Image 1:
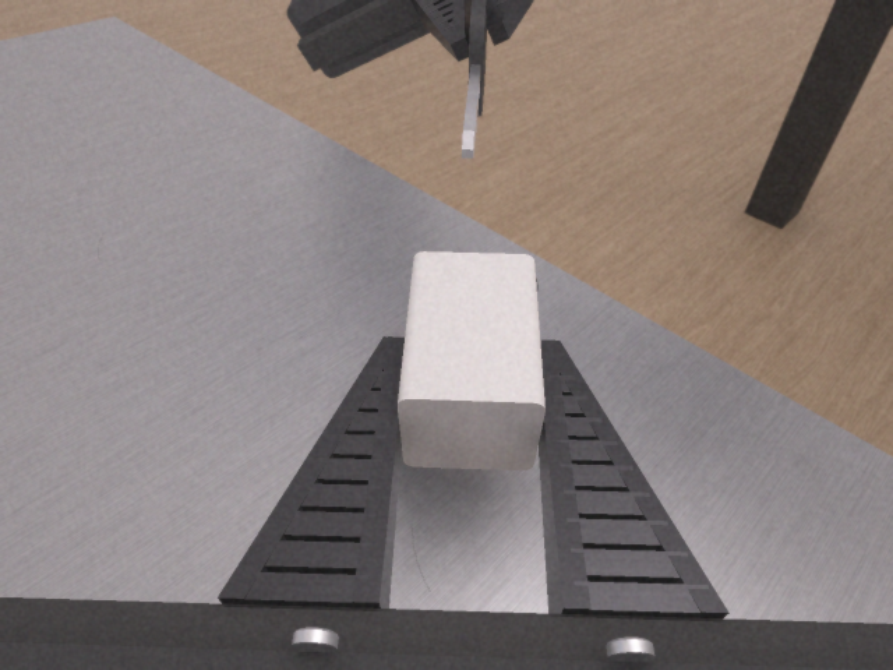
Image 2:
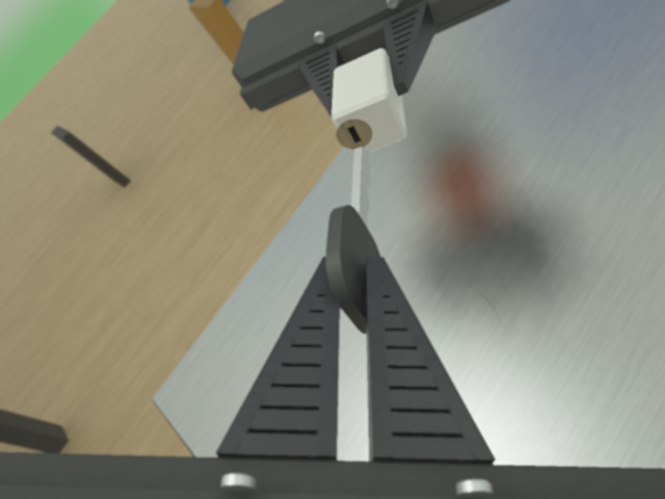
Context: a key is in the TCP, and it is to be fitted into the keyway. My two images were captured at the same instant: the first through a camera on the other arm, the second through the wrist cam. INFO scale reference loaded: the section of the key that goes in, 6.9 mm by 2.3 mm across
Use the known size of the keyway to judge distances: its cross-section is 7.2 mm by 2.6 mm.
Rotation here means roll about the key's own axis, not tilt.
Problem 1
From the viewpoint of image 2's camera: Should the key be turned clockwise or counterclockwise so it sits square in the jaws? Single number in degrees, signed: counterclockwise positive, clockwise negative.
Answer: -24.9
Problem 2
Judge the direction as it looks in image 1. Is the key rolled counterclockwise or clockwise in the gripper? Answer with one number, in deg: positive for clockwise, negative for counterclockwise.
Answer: 24.9
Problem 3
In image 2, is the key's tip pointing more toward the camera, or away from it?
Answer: Away
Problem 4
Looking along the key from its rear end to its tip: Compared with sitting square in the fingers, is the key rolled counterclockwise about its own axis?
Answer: Yes
